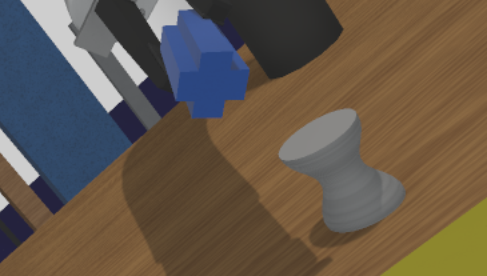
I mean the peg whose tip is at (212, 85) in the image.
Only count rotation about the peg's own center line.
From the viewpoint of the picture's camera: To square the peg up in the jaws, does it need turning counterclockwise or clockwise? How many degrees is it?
25.4° clockwise

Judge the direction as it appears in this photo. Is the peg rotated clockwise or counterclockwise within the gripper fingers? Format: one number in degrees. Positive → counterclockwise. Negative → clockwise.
+25.4

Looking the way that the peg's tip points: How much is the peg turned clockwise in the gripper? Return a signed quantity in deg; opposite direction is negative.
+25.4
